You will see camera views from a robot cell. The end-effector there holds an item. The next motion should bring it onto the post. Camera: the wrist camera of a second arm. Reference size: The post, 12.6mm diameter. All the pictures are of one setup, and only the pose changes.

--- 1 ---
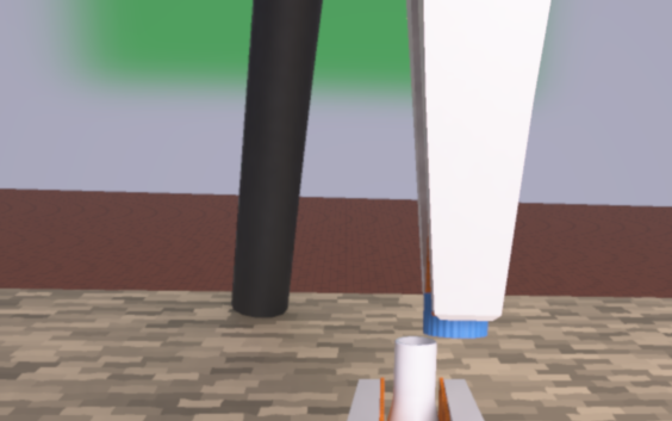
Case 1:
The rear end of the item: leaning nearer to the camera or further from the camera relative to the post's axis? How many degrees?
further, 5 deg
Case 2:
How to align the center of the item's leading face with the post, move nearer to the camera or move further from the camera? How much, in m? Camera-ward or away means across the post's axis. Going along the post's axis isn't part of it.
nearer, 0.002 m
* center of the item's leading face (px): (454, 333)
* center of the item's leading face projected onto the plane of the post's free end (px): (454, 341)

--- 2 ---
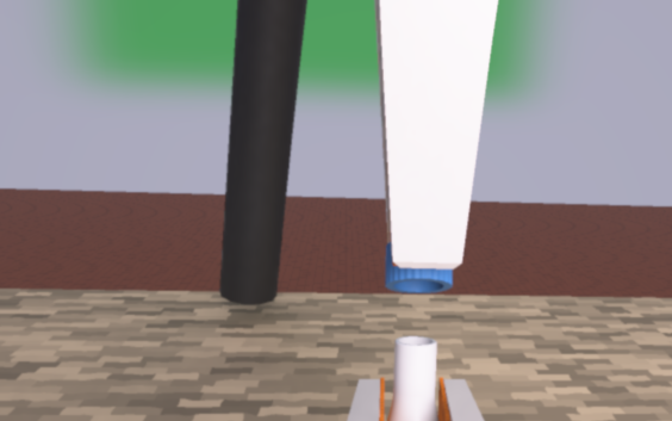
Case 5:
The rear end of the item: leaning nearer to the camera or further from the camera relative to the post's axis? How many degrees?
further, 21 deg
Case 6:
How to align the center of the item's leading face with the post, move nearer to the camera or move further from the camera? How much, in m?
further, 0.004 m
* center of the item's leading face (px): (418, 286)
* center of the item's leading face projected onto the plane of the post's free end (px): (416, 343)

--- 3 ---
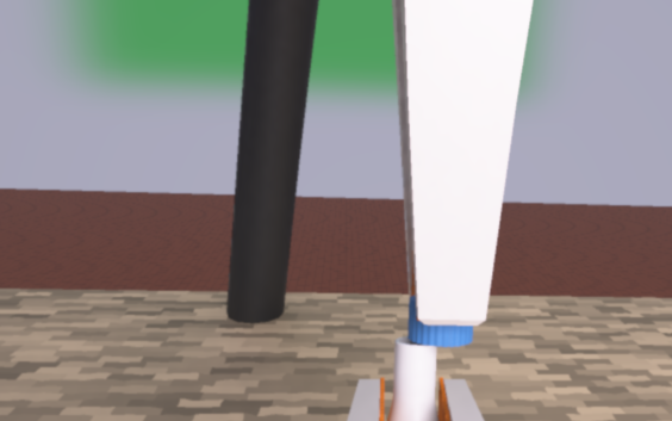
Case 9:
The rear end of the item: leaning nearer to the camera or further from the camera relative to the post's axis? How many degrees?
nearer, 2 deg
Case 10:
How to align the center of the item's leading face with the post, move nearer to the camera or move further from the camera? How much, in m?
nearer, 0.001 m
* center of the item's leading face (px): (439, 338)
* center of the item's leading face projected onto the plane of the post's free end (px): (439, 341)

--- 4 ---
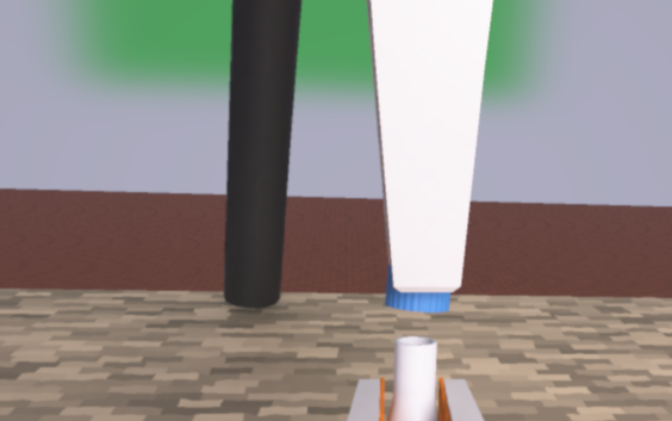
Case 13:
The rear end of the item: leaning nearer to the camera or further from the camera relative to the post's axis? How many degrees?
further, 2 deg
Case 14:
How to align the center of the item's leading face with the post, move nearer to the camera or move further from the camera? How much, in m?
nearer, 0.002 m
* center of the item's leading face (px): (416, 307)
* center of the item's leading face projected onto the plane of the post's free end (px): (415, 339)

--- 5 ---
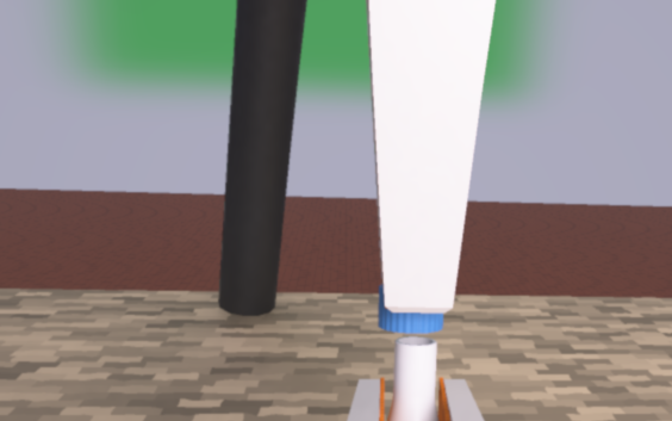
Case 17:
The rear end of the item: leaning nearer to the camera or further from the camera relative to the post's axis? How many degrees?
0 deg
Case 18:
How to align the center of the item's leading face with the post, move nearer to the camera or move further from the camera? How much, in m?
0.000 m
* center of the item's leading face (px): (410, 326)
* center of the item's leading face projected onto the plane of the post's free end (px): (409, 340)

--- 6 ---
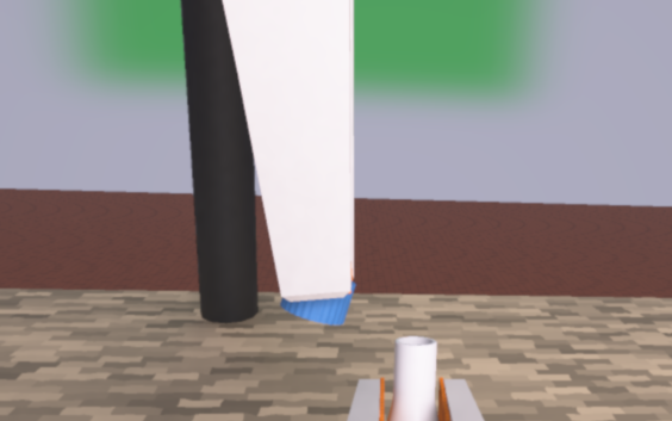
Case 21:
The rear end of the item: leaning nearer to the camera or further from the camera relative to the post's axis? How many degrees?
nearer, 1 deg
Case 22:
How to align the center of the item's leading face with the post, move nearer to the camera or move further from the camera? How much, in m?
further, 0.002 m
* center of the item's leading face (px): (312, 313)
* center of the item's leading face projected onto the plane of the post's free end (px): (311, 340)
